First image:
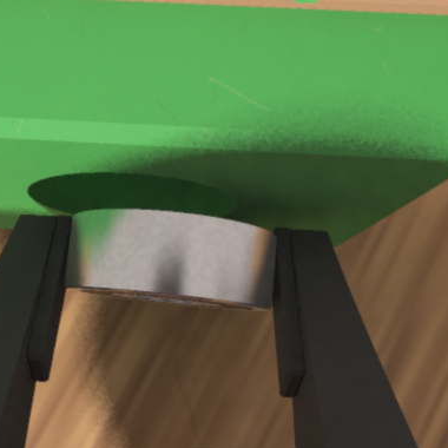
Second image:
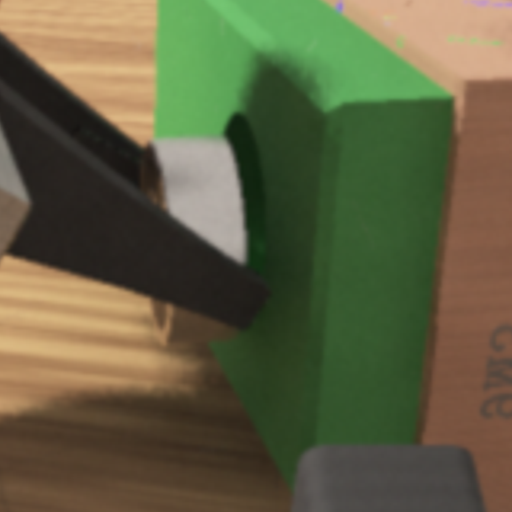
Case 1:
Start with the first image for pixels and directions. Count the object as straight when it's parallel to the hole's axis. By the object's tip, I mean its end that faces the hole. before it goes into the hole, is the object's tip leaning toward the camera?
yes
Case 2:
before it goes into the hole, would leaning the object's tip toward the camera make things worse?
yes
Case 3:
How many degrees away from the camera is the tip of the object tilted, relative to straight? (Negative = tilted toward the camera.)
-2°
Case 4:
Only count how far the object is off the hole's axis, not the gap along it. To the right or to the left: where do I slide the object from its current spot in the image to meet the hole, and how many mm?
To the left, 6.6 mm
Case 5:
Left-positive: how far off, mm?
-6.6 mm
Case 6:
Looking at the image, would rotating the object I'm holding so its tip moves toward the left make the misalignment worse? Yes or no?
No
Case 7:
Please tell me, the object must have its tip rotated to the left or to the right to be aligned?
To the left.
